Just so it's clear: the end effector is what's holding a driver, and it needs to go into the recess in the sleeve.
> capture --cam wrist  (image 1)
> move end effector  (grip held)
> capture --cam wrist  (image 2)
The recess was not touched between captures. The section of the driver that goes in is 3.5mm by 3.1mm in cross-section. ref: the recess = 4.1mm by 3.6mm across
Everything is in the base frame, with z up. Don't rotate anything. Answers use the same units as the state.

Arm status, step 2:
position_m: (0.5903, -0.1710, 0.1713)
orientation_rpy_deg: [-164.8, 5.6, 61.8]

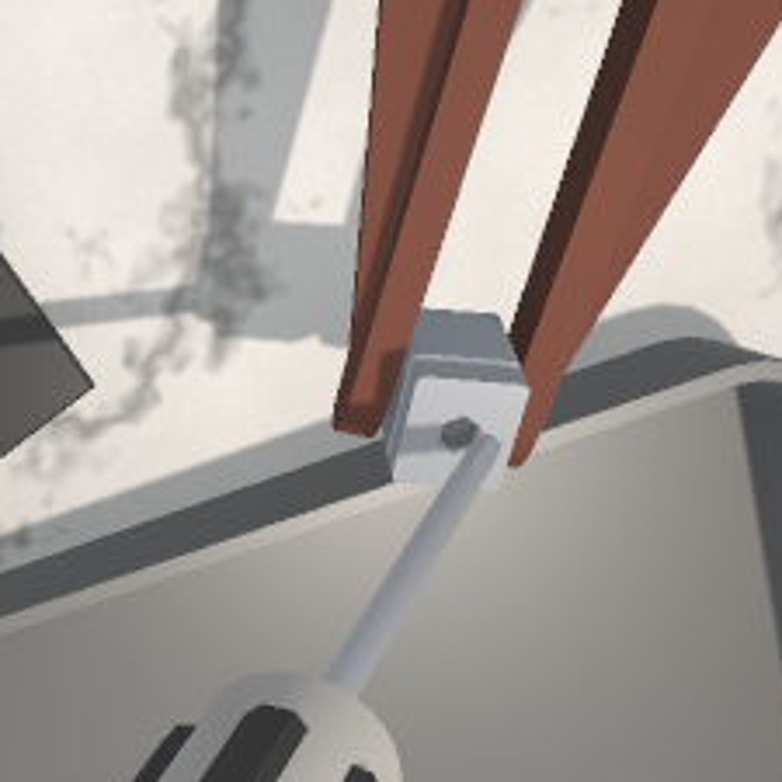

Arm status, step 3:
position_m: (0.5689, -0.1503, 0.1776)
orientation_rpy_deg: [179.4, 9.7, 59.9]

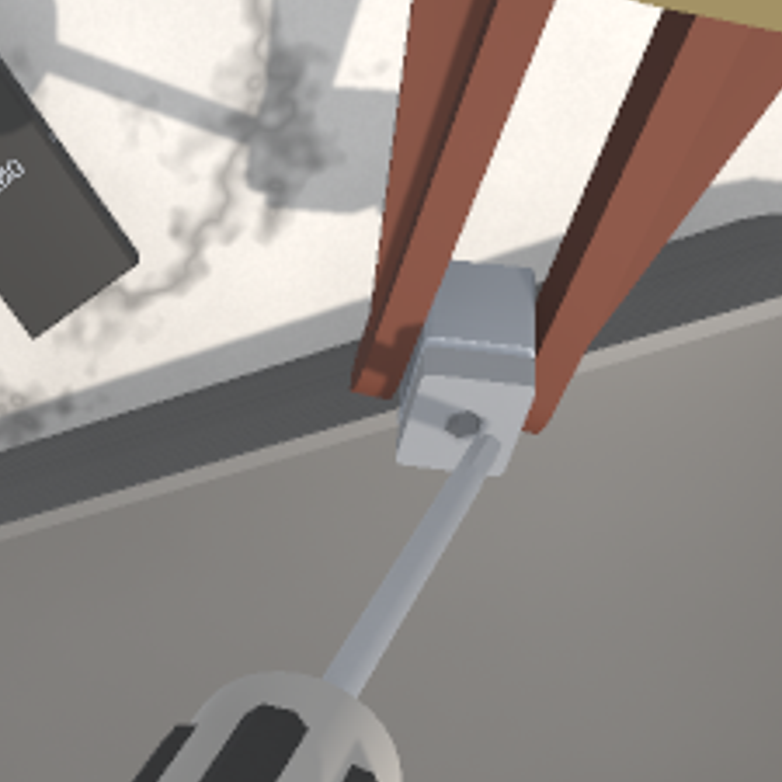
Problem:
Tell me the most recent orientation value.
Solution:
[179.4, 9.7, 59.9]
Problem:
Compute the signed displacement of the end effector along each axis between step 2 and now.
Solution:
(-0.0214, 0.0207, 0.0063)
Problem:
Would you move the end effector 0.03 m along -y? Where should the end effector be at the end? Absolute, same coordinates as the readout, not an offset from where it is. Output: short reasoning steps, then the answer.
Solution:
Now at (0.5689, -0.1503, 0.1776)
Move by (0.0000, -0.0300, 0.0000)
x: 0.5689 + 0.0000 = 0.5689
y: -0.1503 - 0.0300 = -0.1803
z: 0.1776 + 0.0000 = 0.1776
Answer: (0.5689, -0.1803, 0.1776)
